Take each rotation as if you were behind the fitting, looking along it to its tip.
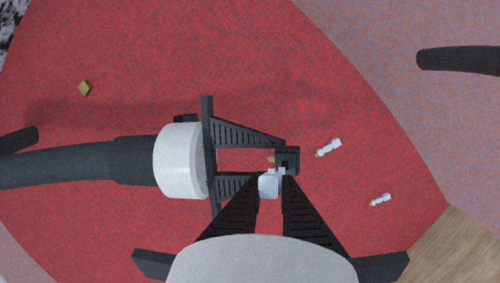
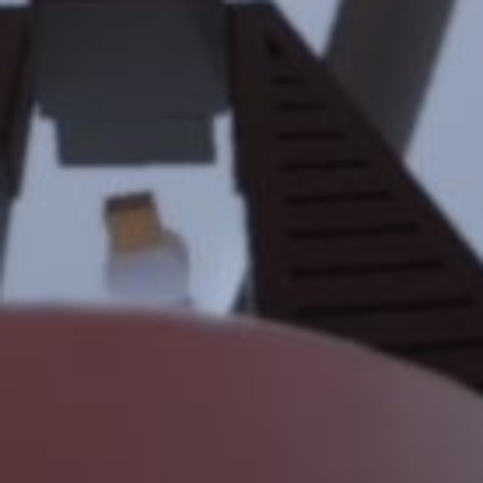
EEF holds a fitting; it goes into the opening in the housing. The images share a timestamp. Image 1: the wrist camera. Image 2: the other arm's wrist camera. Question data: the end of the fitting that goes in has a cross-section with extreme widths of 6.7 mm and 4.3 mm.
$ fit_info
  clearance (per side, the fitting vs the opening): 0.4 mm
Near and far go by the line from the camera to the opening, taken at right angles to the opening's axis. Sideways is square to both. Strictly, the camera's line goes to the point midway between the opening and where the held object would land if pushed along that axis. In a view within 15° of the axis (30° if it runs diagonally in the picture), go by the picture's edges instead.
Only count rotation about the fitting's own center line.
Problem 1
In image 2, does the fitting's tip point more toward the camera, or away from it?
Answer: toward
